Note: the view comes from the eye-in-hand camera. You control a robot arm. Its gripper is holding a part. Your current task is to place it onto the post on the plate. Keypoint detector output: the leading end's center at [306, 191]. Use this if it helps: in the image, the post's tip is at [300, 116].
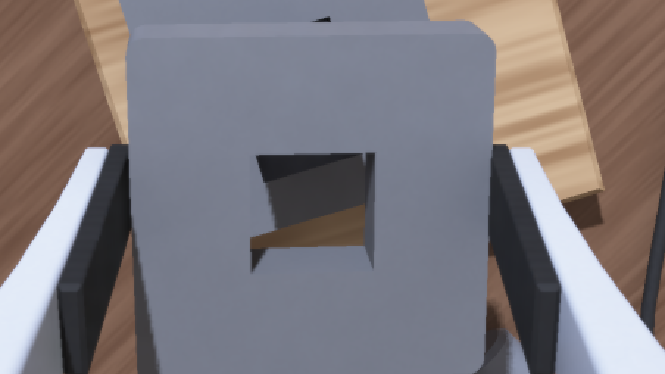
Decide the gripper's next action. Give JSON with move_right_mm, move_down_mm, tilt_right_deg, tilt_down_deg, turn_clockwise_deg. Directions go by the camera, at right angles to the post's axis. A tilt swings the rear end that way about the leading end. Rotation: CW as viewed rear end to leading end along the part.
{"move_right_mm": -0.6, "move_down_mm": -8.0, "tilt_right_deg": -3, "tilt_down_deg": -3, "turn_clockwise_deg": -16}
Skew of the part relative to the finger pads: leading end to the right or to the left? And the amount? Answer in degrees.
left, 5 deg
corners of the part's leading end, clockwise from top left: [128, 24], [480, 19], [468, 343], [140, 354]
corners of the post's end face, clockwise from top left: [232, 80], [337, 49], [367, 152], [264, 183]
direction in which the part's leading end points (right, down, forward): [-0.08, -0.29, 0.95]
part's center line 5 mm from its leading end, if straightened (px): [307, 201]
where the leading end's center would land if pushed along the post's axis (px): [305, 183]
